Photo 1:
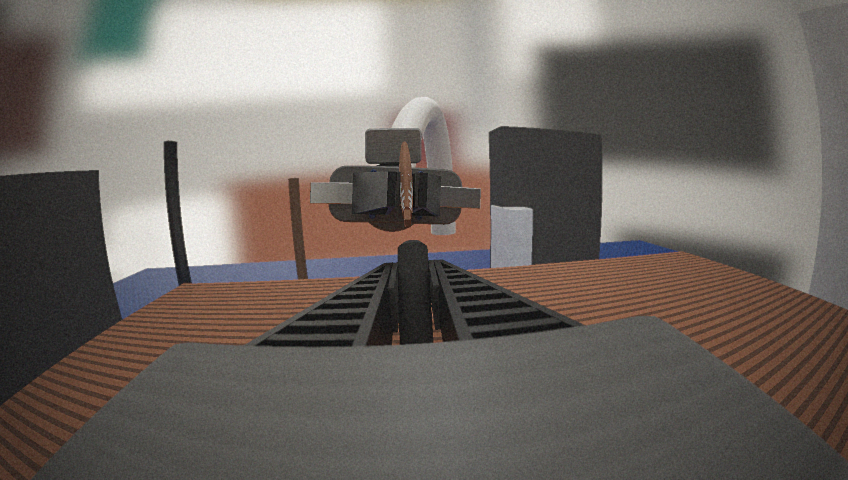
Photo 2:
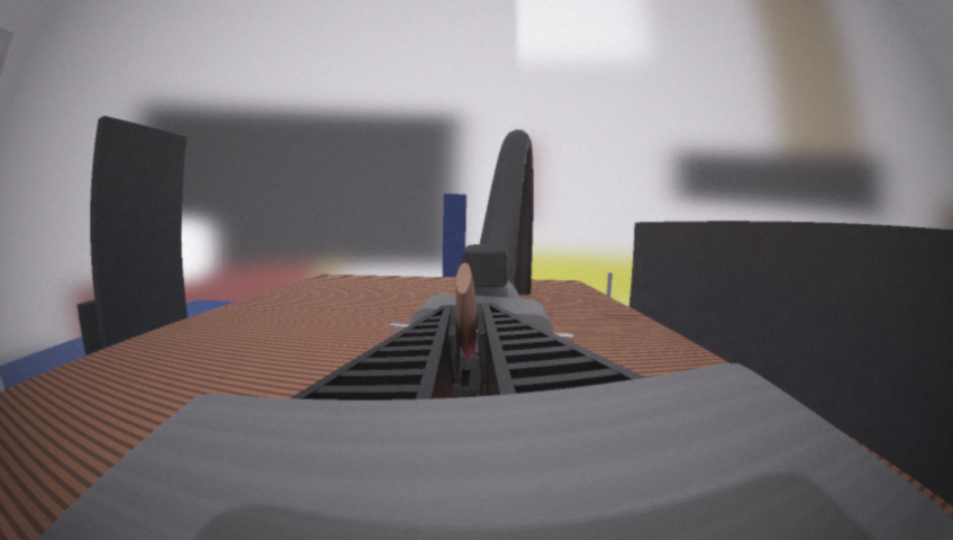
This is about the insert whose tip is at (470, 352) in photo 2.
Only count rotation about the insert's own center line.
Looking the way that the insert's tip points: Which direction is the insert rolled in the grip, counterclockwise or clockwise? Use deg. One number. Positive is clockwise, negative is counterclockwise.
7
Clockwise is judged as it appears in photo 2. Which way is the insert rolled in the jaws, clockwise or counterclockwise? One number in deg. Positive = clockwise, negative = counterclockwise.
7
